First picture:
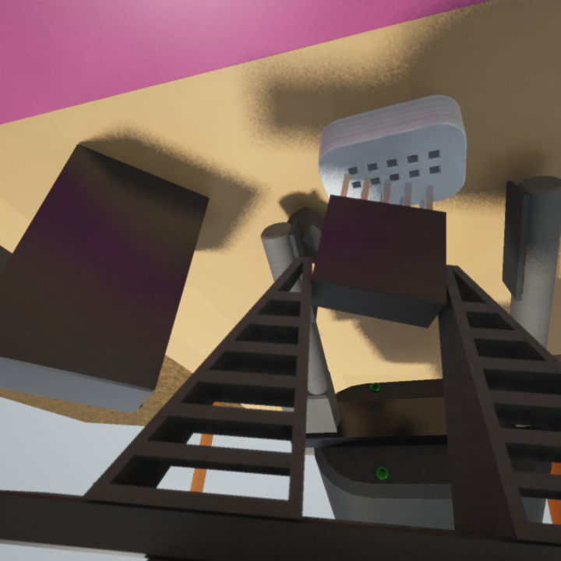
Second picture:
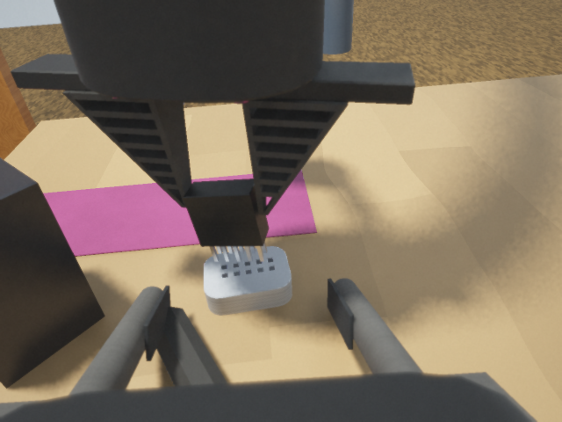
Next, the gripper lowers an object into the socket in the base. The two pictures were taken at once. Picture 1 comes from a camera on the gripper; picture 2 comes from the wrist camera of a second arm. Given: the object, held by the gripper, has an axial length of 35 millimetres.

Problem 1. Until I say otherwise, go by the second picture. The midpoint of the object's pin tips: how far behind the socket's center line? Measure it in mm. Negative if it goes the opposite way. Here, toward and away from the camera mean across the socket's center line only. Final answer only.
1
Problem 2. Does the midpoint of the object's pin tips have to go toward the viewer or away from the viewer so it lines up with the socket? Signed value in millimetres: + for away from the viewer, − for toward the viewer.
-1
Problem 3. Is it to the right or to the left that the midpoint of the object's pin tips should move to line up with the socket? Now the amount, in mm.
Right, 2 mm
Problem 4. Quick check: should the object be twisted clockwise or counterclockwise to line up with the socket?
counterclockwise
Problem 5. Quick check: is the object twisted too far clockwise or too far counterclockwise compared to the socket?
clockwise
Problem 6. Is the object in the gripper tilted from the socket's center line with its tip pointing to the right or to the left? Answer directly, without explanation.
Right
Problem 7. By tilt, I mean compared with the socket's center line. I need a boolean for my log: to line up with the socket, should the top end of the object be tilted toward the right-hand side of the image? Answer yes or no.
yes
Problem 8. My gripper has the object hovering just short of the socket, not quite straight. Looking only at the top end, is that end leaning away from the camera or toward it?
Away from the camera.
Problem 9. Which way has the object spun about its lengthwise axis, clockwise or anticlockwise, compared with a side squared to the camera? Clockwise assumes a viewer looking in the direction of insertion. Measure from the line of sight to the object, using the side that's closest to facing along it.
Clockwise
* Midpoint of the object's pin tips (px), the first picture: (385, 189)
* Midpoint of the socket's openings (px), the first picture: (393, 171)
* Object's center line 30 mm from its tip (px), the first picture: (373, 287)
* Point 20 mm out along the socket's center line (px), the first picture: (397, 230)
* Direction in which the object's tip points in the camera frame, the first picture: [0.22, -0.83, 0.51]
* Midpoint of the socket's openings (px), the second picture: (247, 267)
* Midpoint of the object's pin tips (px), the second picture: (241, 256)
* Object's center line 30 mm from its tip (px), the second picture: (223, 197)
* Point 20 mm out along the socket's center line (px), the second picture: (242, 231)
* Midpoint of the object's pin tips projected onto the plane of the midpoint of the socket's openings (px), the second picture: (242, 267)
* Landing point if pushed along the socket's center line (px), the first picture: (384, 171)
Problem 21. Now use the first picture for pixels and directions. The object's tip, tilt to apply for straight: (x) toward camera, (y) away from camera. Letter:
x
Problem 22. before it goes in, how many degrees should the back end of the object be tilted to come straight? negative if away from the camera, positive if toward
-2.3°
